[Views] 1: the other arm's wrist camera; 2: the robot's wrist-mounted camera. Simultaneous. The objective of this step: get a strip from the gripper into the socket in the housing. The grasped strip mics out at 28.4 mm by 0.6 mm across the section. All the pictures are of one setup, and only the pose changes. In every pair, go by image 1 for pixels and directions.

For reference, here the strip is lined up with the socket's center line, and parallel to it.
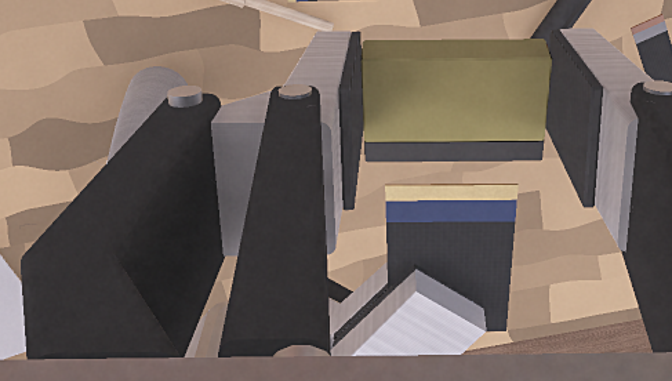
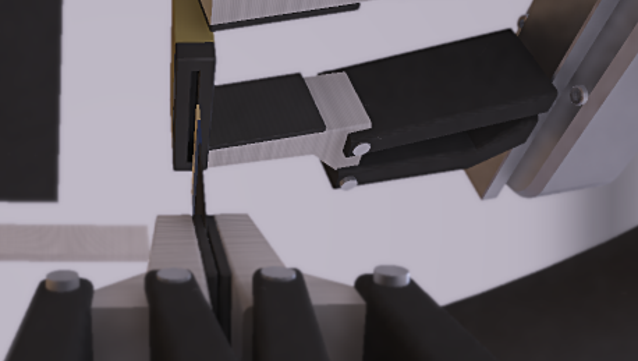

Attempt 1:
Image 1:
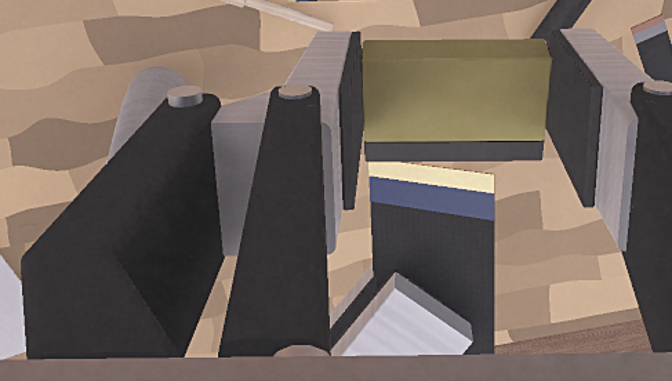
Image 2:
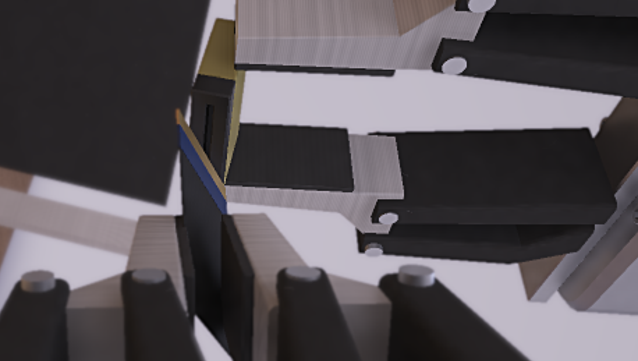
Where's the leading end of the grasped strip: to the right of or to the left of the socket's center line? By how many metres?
0.0048 m left
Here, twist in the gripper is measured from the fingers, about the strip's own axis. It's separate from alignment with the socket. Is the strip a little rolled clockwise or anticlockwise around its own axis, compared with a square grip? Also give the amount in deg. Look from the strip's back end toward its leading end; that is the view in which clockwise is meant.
23° anticlockwise
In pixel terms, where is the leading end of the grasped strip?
(429, 165)
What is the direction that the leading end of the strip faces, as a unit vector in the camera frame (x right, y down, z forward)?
[-0.03, -0.98, -0.22]
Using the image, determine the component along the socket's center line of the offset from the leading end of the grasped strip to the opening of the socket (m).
0.0040
